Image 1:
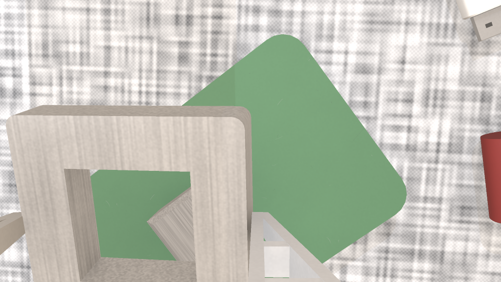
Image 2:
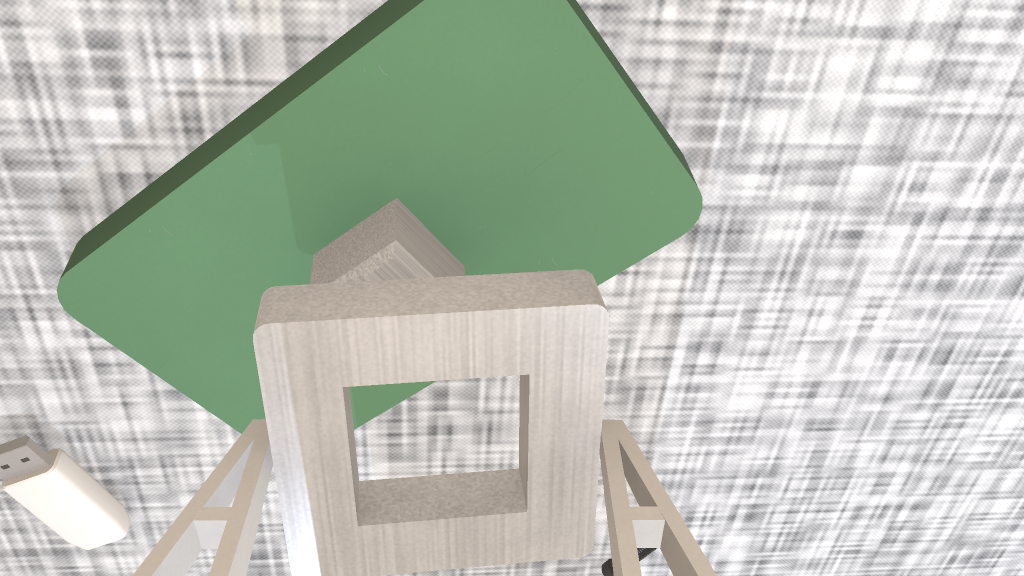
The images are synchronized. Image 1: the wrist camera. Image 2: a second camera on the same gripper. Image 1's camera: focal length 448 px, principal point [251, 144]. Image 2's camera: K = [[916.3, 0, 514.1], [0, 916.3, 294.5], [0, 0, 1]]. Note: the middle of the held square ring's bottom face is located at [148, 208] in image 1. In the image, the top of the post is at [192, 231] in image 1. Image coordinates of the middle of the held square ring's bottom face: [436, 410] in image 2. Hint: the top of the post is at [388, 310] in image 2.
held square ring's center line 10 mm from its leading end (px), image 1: [135, 224]
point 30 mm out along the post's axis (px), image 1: [167, 268]
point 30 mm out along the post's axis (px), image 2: [385, 420]
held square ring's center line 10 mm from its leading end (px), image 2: [439, 443]
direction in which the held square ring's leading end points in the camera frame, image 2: [-0.12, -0.50, 0.86]
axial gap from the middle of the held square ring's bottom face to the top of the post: 16.8 mm
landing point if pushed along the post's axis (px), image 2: [435, 352]
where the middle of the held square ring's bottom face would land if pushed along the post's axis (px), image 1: [165, 194]

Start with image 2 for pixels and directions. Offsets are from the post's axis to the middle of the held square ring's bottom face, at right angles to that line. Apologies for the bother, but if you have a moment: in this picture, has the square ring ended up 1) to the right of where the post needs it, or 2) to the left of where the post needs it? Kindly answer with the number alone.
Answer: 1

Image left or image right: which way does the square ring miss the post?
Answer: Image right

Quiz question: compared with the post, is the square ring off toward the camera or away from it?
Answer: Away from it

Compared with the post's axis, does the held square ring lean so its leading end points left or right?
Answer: left

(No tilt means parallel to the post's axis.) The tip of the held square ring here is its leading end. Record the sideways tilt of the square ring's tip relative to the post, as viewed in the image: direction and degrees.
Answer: Left, 2°

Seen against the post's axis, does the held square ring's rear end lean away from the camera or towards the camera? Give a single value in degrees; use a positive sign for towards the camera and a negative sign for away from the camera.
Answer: 9

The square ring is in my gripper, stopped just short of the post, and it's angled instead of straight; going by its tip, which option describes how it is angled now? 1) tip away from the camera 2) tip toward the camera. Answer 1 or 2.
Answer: 1
